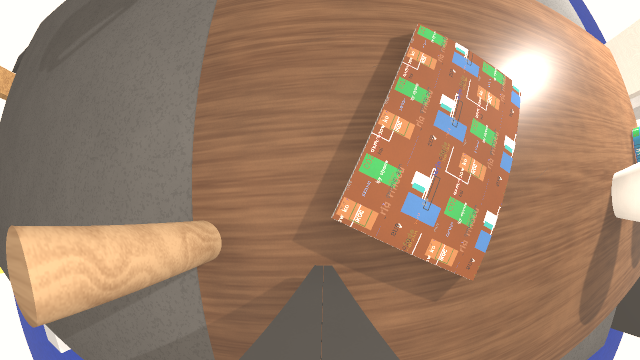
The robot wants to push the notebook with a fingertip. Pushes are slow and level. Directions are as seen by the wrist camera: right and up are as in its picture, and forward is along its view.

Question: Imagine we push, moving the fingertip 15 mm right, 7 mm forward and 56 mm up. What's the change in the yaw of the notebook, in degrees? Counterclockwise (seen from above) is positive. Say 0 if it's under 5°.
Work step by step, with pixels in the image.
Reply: The push goes from (323, 271) to (351, 163).
In the image, it goes mostly up.
The center of mass is at (451, 138).
The push's line passes left of the center of mass.
Pushing up, left of the center of mass, turns it clockwise.
Answer: -15

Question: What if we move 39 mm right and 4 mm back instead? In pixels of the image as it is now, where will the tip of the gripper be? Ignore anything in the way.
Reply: (397, 271)
